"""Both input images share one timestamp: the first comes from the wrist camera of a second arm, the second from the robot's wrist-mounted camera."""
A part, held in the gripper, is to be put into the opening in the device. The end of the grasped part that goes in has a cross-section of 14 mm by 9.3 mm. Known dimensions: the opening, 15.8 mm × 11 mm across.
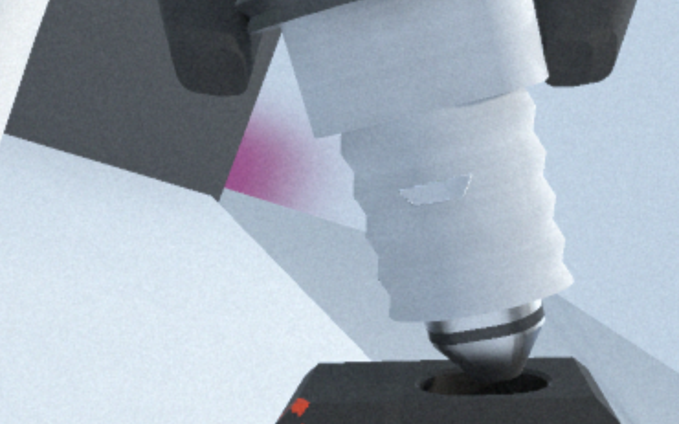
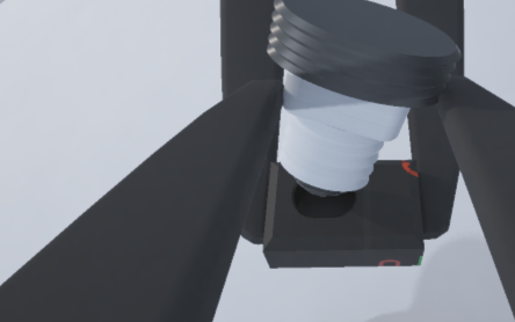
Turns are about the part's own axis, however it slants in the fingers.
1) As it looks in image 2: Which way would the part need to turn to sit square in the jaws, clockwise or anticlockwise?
anticlockwise
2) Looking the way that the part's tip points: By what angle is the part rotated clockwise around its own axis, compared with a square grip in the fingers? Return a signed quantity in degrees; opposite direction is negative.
12
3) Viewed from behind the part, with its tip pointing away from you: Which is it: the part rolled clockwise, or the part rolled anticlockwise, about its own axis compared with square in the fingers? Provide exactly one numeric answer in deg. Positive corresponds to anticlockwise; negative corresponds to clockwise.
-12
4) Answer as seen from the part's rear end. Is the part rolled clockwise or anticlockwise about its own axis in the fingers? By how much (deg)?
12 degrees clockwise
